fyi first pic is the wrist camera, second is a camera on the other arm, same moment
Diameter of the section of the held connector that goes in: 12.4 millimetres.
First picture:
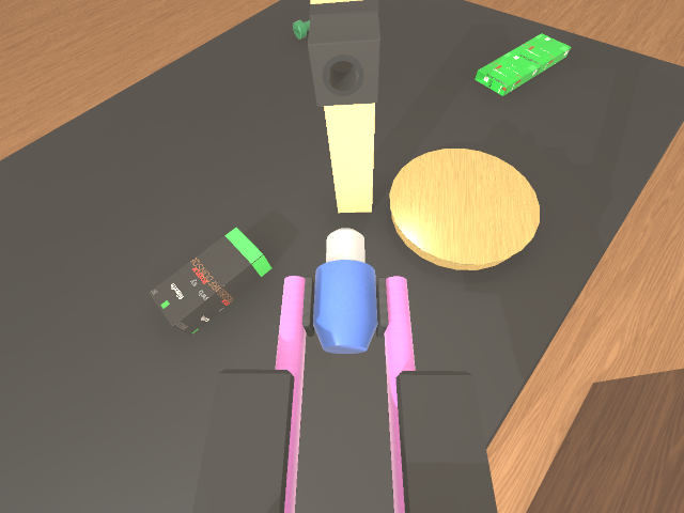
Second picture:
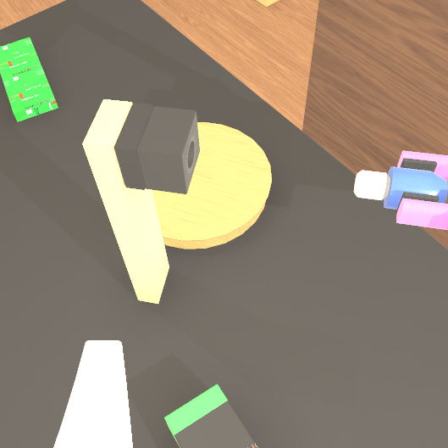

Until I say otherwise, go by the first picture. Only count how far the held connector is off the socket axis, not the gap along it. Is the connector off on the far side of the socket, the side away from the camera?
Yes

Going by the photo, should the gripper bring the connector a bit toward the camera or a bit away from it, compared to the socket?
A bit toward the camera, 6.7 mm.

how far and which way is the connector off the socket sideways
1.4 mm right
